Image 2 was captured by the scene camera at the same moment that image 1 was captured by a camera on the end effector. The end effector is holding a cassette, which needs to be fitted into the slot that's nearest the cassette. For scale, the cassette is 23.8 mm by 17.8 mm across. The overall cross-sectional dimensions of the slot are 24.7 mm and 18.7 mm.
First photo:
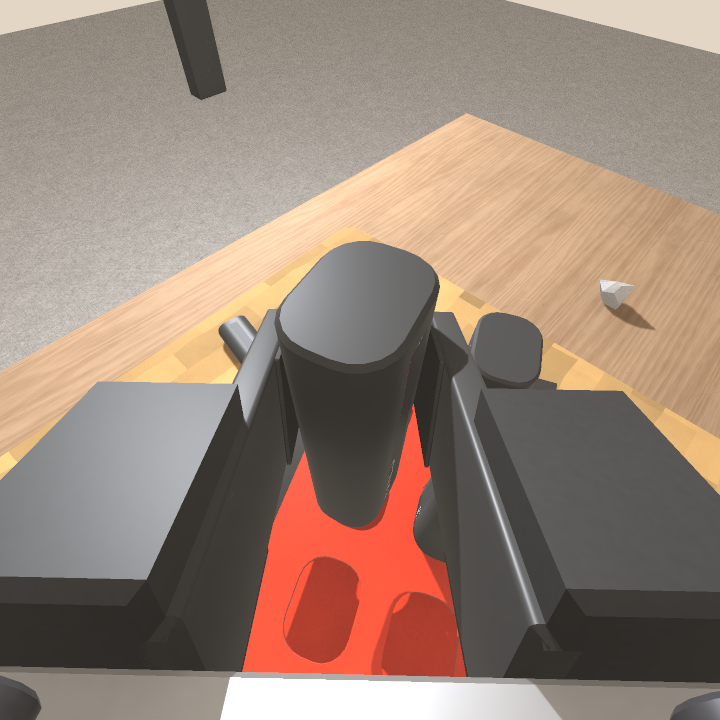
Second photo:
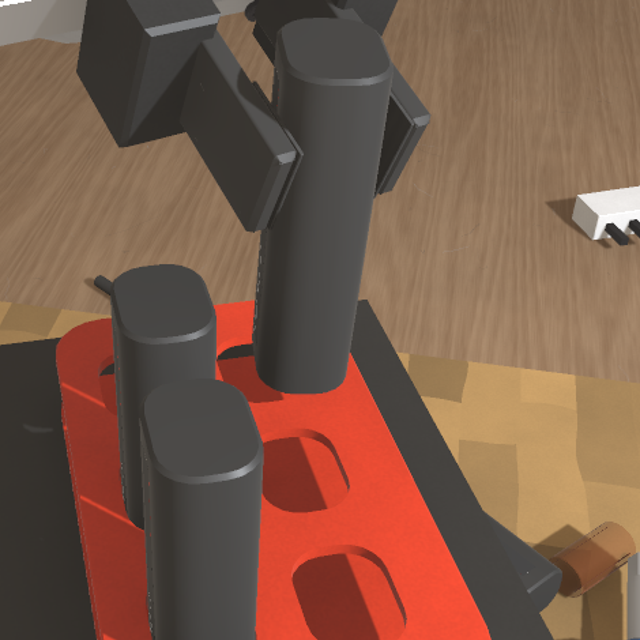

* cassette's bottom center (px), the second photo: (297, 356)
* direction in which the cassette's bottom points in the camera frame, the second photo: [-0.03, 0.77, 0.63]

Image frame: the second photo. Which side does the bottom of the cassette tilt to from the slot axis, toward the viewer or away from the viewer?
away

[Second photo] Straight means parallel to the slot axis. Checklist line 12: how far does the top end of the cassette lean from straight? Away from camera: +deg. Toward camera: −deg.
-1.8°
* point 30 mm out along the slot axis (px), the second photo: (306, 358)
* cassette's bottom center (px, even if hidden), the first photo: (357, 479)

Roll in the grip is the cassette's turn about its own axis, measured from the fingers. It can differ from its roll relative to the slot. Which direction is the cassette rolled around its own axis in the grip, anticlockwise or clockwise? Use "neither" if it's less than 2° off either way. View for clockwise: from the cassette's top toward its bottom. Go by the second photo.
clockwise
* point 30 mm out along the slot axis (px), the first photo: (364, 455)
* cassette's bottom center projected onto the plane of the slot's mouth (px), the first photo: (356, 505)
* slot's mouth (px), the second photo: (298, 468)

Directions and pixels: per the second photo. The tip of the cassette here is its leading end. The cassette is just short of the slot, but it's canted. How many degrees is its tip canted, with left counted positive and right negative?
+2.2°

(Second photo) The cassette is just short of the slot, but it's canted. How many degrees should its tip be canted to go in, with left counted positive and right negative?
-2.2°
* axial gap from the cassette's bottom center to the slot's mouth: 26.2 mm

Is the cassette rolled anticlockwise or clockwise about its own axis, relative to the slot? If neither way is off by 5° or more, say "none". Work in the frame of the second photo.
clockwise

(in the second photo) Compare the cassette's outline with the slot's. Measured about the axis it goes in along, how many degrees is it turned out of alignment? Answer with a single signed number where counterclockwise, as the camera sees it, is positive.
-8.6 degrees
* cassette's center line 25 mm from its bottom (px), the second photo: (309, 255)

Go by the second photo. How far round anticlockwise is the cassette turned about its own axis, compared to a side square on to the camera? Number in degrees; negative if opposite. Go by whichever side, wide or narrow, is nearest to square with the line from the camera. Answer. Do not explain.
11.1

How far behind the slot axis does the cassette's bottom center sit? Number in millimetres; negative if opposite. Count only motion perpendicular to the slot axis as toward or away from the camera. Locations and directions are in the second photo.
5.1

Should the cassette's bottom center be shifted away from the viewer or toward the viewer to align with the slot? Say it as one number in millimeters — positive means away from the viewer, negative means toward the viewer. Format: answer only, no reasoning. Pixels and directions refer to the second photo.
-5.1
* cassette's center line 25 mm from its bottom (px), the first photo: (358, 437)
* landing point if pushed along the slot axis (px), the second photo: (291, 451)
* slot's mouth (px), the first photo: (361, 489)
